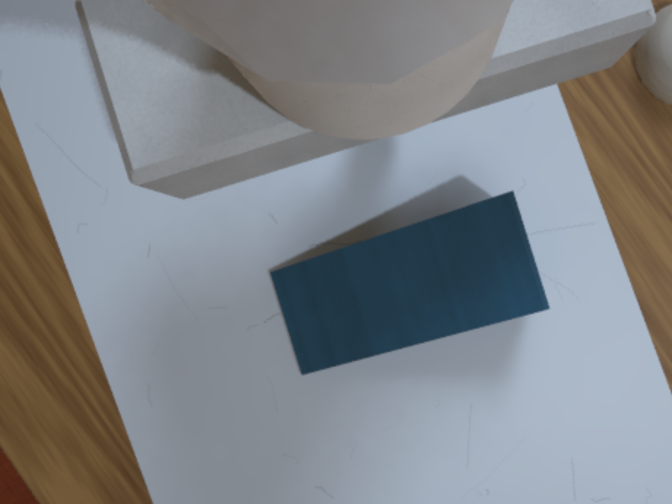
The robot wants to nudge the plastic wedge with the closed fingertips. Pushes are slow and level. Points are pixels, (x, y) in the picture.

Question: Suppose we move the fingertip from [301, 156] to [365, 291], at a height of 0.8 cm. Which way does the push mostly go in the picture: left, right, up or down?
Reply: down

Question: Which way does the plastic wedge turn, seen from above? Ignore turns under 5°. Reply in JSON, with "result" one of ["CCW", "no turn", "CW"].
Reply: {"result": "CCW"}
